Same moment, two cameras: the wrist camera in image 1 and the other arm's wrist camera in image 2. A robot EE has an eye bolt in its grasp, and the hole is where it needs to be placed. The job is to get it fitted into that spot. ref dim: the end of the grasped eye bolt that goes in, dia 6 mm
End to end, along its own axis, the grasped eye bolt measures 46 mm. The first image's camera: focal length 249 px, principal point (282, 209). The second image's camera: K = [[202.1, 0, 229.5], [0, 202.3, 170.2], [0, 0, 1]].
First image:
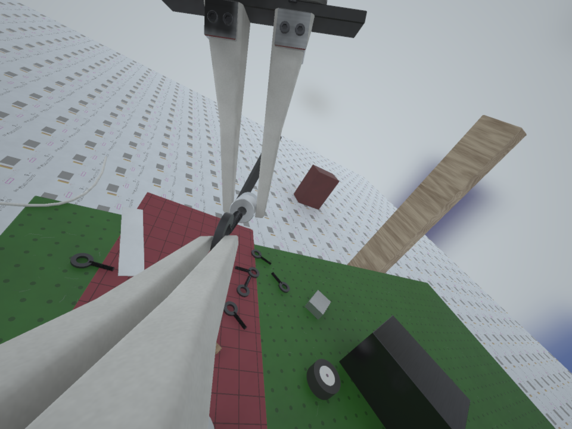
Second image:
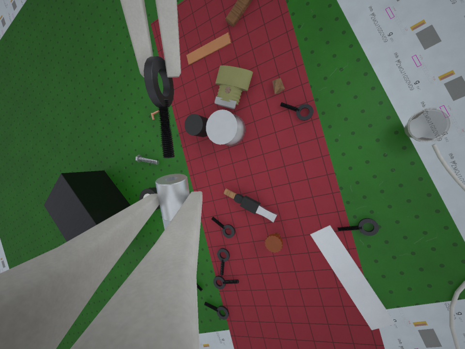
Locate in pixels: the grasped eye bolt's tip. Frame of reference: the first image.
(238, 215)

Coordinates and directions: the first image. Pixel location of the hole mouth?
(241, 211)

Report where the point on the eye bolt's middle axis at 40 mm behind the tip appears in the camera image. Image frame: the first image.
(219, 238)

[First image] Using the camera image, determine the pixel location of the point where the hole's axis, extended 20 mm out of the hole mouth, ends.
(236, 218)

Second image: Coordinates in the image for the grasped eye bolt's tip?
(168, 157)

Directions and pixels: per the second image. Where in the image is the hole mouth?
(171, 178)

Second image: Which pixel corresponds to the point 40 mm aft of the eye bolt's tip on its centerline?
(159, 72)

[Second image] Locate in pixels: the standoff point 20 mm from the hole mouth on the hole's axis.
(165, 141)

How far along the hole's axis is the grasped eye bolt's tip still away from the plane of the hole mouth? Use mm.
11.8 mm

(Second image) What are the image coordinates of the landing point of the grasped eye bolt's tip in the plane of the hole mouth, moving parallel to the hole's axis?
(172, 178)

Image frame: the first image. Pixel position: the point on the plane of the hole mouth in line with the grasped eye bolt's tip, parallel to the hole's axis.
(241, 211)

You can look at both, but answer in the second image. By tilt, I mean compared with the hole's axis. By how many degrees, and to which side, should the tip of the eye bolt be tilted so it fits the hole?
3° to the right

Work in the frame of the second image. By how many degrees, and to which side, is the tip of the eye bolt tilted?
3° to the left

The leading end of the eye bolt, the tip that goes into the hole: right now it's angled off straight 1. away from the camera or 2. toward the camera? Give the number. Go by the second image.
2

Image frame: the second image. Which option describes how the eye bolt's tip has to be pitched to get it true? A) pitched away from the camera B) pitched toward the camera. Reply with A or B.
A

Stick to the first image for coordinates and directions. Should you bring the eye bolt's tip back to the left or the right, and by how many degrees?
The left, 3°
